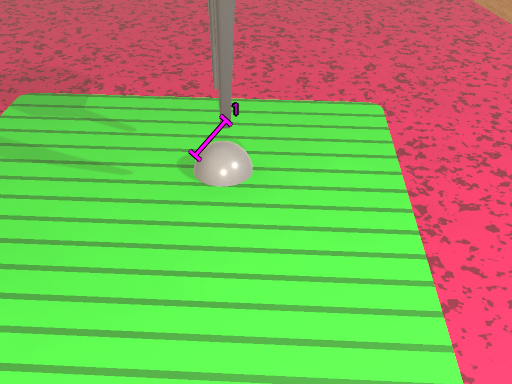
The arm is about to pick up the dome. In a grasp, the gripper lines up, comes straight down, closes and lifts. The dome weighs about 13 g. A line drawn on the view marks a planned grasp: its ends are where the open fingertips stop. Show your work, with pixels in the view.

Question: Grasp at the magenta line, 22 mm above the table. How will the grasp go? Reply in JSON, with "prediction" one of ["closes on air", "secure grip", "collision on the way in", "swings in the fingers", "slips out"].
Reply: Open fingertips: [195, 155] and [226, 120]
Way in: clear.
Between the pads: nothing. They close 2 mm short of it.
Answer: {"prediction": "closes on air"}
